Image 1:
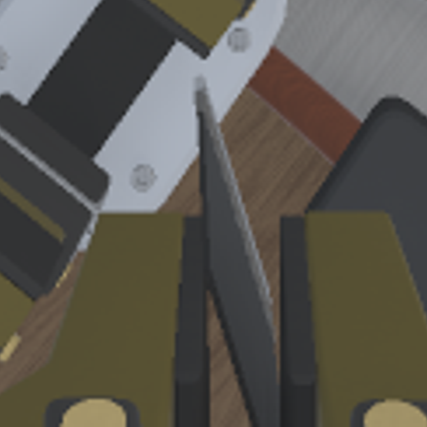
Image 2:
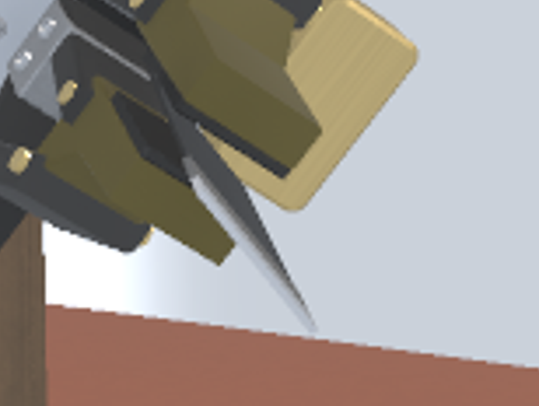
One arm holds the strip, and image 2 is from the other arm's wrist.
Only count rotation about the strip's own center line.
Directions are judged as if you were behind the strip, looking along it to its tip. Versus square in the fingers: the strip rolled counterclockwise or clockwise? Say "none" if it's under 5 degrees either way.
Counterclockwise
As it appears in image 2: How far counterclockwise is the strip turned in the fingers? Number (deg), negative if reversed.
-16.5
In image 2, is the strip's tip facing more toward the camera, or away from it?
Toward
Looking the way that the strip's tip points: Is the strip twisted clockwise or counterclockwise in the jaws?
Counterclockwise
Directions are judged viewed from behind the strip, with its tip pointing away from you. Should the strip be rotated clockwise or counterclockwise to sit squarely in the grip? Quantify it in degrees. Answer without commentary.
Clockwise, 16.5 degrees
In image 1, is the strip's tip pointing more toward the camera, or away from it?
Away
